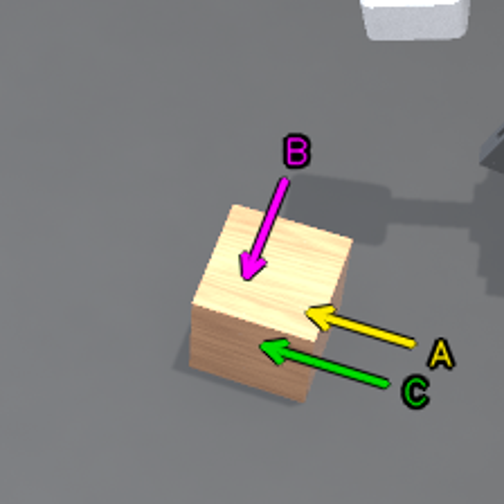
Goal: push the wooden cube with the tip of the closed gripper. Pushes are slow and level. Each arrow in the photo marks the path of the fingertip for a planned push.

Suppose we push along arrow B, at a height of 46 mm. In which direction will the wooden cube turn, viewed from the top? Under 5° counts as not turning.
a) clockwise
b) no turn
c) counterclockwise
c
